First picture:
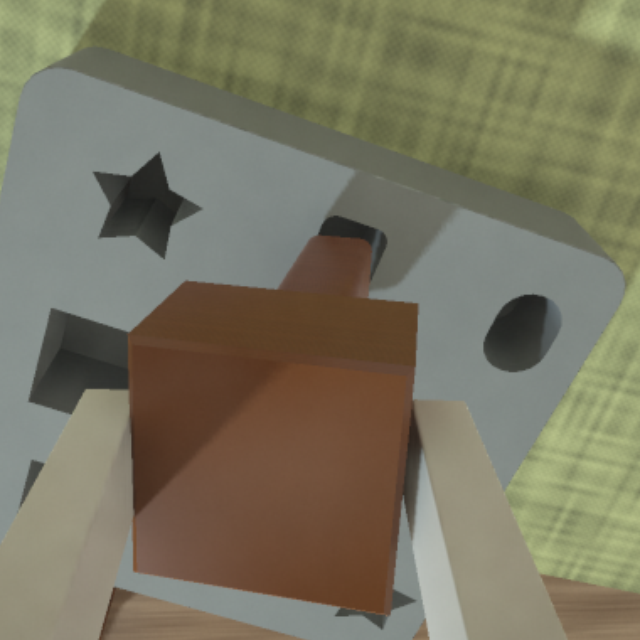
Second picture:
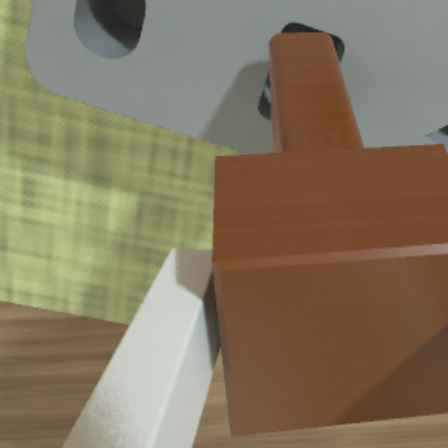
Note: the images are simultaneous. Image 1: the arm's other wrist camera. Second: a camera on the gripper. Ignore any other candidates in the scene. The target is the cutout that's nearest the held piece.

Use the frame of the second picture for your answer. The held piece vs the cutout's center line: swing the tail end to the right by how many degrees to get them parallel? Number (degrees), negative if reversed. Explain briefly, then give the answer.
Tip at [300, 80]
50 mm back along its center line: [322, 197]
If it were straight, that would be at [280, 169]
The difference has a component of 47.9 px to the right
At about 5.11 px/mm, that's 47.9 / 5.11 = 9.4 mm
Its tail end leans asin(9.4 / 50) = 11° that way, so its tip points to the left
Answer: -11

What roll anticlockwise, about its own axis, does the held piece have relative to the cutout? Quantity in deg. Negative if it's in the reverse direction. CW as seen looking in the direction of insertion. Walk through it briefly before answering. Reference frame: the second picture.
Across its tip, its midline runs from [273, 81] to [327, 79]
Matched to the cutout, that would run from [274, 73] to [326, 86]
So it's rolled about 18° anticlockwise
Answer: 18

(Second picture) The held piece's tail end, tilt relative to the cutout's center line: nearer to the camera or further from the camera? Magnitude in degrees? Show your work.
Tip at [300, 80]
50 mm back along its center line: [322, 197]
If it were straight, that would be at [280, 169]
The difference has a component of 21.3 px further from the camera
At about 4.48 px/mm, that's 21.3 / 4.48 = 4.8 mm
Its tail end leans asin(4.8 / 50) = 6° that way, so its tip points nearer to the camera
Answer: 6° further

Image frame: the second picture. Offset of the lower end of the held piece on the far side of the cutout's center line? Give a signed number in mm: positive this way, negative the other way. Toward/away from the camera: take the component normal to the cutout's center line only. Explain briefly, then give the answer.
The second picture: tip at [300, 80], cutout at [300, 78]
The first picture: tip at [336, 289], cutout at [338, 272]
Let g be the gap along the axis, d the offset away from the second picture's camera, and s the offset to the right in the second picture
s ≈ 0.2 mm
In the second picture it looks 0.4 mm out along the axis: 0.35 g + 0.94 d = 0.4
In the first picture it looks 4.2 mm out along the axis: 0.42 g - 0.85 d - 0.32 s = 4.2
Solving: g = 6.3 mm, d = -1.9 mm
Answer: -1.9
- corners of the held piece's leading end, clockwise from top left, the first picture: [311, 237], [368, 242], [361, 339], [306, 334]
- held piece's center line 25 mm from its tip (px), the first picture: [323, 324]
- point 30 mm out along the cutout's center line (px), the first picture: [343, 329]
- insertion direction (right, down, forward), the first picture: [0.03, -0.42, 0.91]
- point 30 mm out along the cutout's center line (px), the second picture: [290, 123]
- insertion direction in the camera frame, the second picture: [0.01, -0.43, 0.90]
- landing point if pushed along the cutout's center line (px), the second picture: [302, 72]
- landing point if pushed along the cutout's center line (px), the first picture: [335, 278]
